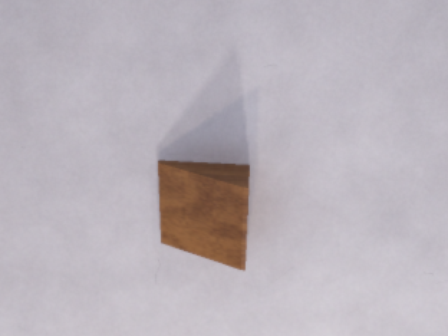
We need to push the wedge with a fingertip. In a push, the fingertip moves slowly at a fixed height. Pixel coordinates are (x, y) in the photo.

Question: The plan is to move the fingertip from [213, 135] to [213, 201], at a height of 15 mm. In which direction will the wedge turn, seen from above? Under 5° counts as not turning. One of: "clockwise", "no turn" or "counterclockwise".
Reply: no turn
